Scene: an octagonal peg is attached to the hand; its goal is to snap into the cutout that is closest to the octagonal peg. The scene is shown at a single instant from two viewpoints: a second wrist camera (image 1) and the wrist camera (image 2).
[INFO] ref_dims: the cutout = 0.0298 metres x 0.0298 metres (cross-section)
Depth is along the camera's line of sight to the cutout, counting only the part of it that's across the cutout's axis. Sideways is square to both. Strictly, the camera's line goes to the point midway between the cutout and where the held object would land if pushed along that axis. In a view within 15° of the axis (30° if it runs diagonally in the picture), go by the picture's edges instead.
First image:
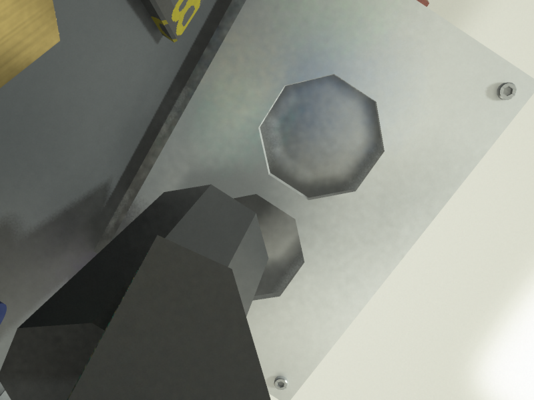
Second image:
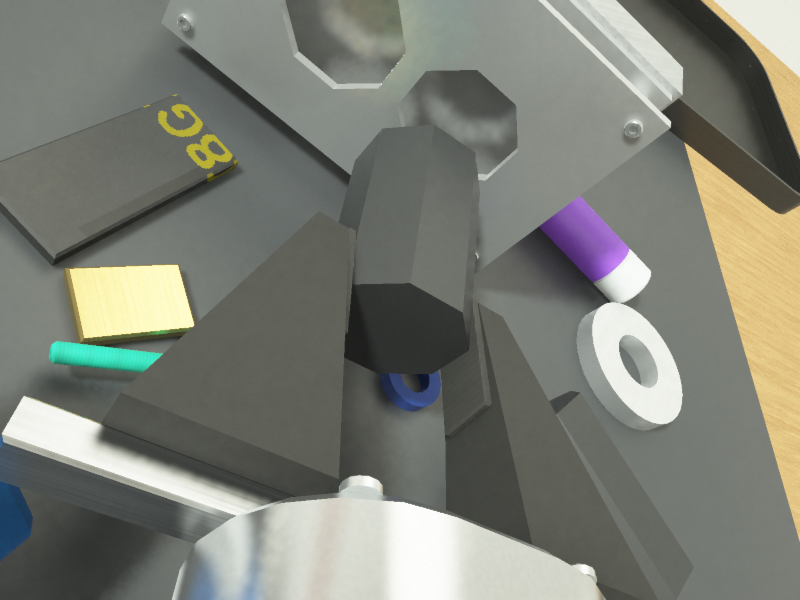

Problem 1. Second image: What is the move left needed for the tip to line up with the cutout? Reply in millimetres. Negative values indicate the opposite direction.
-3.2
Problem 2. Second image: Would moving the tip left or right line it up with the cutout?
right
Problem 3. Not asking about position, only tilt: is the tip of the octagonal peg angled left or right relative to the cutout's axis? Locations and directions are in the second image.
left
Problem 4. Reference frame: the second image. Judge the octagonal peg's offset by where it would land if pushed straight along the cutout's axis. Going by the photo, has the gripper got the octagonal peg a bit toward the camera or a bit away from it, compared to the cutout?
A bit away from the camera, 9.5 mm.
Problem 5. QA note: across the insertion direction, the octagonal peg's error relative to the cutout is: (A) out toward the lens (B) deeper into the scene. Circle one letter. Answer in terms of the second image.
B
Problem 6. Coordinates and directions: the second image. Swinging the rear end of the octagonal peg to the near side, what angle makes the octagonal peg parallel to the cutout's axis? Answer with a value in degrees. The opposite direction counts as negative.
1.4
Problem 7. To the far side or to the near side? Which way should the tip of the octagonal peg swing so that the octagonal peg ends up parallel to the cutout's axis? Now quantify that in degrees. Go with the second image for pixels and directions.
far side, 1.4°
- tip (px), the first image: [205, 243]
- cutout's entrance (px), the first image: [246, 250]
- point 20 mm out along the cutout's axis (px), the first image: [232, 279]
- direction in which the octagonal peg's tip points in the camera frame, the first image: [0.20, -0.40, 0.89]
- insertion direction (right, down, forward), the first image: [0.12, -0.23, 0.97]
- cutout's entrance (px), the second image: [457, 128]
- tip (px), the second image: [417, 176]
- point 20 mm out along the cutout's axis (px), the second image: [435, 171]
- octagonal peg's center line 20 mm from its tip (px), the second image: [408, 233]
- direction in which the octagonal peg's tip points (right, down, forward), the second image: [0.12, -0.77, 0.63]
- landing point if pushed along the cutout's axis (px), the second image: [431, 150]
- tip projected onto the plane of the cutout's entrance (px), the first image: [217, 228]
